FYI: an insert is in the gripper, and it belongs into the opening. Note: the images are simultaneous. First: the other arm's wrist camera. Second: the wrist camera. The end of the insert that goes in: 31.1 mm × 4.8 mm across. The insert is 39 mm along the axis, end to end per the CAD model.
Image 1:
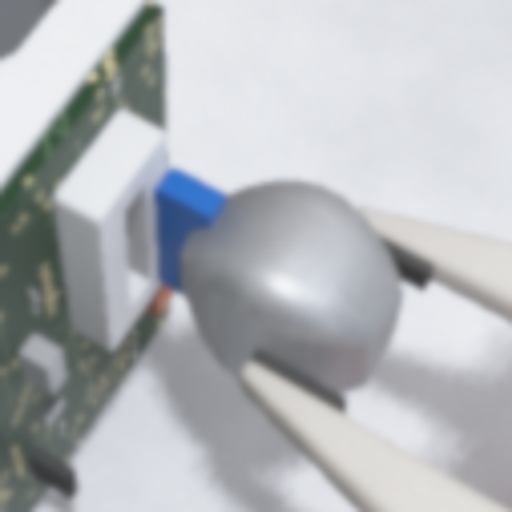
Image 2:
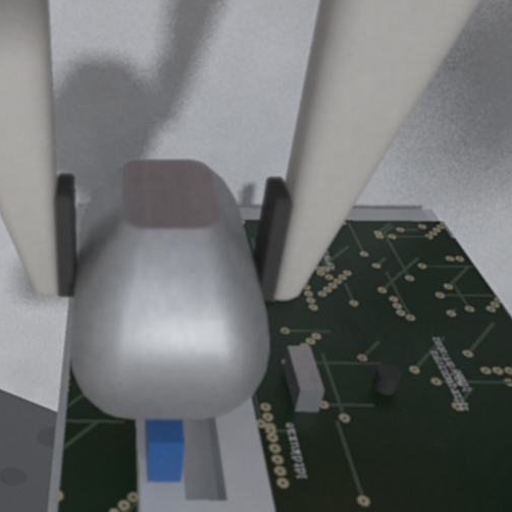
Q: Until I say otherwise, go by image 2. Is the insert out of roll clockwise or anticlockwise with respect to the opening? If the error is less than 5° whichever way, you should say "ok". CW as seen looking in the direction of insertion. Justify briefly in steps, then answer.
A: Across its leading end, its midline runs from (144, 400) to (173, 401)
Matched to the opening, that would run from (144, 400) to (173, 401)
So it's rolled about 0°
Answer: ok
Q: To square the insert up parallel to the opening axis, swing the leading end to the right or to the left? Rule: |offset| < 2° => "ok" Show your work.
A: Leading end at (158, 401)
30 mm back along its center line: (165, 248)
If it were straight, that would be at (169, 247)
The difference has a component of 3.0 px to the left
At about 7.63 px/mm, that's 3.0 / 7.63 = 0.4 mm
Its back end leans asin(0.4 / 30) = 1° that way, so its leading end points to the right
Answer: ok
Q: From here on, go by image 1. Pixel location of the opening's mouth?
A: (137, 248)
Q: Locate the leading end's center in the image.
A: (163, 226)
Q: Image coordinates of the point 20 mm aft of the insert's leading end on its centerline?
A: (274, 284)
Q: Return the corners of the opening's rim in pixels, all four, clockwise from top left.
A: (145, 182), (149, 281), (130, 308), (124, 211)
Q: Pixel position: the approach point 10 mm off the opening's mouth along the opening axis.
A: (192, 278)
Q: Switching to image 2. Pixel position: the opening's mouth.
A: (196, 410)
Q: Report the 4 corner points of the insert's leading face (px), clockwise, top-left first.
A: (141, 336), (167, 336), (179, 482), (147, 482)
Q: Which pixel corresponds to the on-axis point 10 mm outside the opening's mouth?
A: (201, 365)
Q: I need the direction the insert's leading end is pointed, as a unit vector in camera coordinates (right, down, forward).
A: [0.02, 0.80, 0.60]
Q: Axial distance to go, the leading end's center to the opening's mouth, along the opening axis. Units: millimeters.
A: 1.0 mm
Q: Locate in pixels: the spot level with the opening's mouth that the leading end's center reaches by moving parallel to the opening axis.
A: (158, 405)
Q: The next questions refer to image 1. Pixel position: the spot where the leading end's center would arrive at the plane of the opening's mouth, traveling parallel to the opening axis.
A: (158, 223)
